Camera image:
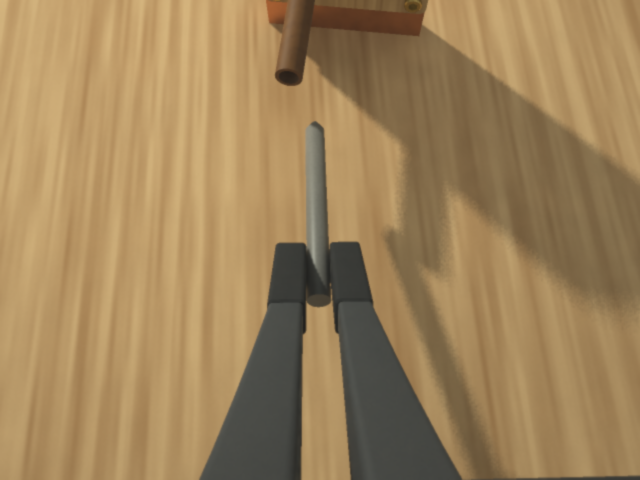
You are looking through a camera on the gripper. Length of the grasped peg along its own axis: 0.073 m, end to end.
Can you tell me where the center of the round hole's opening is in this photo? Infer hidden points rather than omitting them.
(288, 77)
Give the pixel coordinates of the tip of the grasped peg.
(314, 123)
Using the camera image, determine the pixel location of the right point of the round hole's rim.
(298, 79)
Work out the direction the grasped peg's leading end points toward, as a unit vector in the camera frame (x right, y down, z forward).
[-0.02, -0.79, 0.62]
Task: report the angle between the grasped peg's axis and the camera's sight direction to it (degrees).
40
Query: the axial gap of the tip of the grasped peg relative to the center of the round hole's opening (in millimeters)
8.6
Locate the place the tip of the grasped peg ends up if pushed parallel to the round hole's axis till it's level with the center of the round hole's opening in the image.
(317, 102)
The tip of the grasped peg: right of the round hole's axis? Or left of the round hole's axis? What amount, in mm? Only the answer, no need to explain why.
11.2 mm right
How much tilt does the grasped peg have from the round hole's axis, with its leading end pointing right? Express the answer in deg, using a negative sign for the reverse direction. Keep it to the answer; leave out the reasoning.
-6
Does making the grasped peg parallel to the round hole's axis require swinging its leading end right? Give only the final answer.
yes
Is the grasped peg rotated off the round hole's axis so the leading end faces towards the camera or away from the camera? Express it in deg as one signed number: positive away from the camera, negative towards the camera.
19
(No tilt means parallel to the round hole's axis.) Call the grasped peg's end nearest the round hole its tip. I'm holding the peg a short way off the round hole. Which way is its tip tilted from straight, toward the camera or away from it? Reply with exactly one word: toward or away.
away
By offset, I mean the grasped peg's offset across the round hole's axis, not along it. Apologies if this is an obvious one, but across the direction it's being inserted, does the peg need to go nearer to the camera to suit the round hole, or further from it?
nearer
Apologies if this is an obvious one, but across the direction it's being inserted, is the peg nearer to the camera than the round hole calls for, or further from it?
further
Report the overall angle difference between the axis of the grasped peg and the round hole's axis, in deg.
20
